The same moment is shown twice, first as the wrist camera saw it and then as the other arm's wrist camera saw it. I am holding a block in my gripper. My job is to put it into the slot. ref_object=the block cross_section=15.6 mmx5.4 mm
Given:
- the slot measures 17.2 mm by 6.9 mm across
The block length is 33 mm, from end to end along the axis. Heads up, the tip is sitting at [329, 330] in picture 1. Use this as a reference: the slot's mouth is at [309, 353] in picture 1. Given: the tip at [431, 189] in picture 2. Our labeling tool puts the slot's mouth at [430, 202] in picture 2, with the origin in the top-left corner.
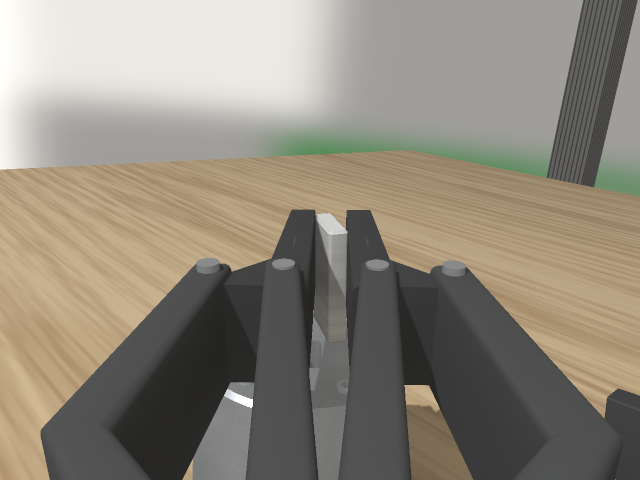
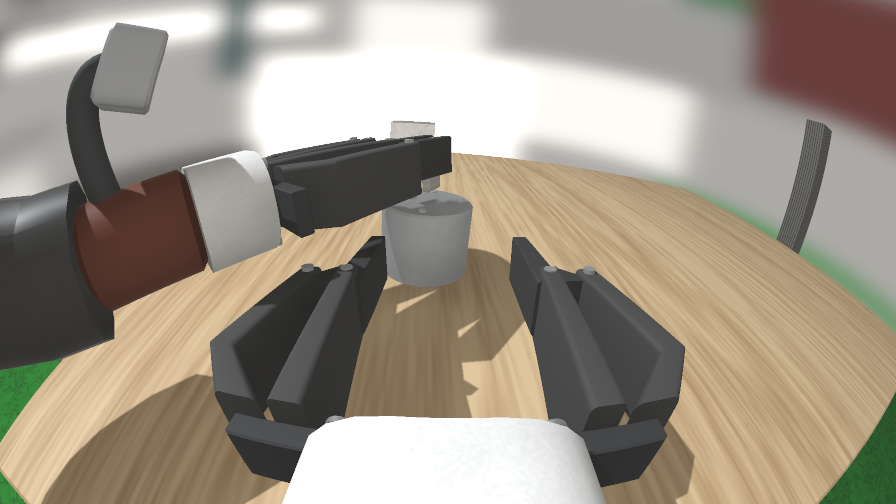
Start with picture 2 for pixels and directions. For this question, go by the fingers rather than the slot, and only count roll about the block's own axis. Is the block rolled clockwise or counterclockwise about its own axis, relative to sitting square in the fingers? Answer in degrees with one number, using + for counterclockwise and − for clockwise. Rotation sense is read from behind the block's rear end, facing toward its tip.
17

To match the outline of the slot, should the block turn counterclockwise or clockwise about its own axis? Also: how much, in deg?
17° clockwise

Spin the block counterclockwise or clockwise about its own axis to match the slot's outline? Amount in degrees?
17° clockwise

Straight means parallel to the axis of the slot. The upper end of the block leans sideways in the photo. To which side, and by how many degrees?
Left, 6°

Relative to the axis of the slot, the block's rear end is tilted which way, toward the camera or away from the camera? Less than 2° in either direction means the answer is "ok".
ok

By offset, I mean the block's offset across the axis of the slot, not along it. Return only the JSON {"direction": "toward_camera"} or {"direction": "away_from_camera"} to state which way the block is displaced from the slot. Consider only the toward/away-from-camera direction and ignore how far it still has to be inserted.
{"direction": "toward_camera"}

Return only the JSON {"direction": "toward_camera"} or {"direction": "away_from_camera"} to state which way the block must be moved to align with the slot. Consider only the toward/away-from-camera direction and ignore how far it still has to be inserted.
{"direction": "away_from_camera"}
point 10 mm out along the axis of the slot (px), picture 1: [312, 322]
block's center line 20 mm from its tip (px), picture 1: [330, 265]
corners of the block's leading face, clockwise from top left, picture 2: [423, 192], [433, 186], [439, 187], [429, 192]
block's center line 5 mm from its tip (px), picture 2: [431, 181]
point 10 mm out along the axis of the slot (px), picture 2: [431, 187]
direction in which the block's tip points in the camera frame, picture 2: [0.02, 0.90, 0.44]
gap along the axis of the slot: 11 mm
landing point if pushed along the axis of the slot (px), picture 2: [430, 205]
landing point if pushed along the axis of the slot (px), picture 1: [326, 363]

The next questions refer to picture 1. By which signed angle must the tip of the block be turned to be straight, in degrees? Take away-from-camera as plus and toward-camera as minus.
-4°

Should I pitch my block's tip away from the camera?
No.
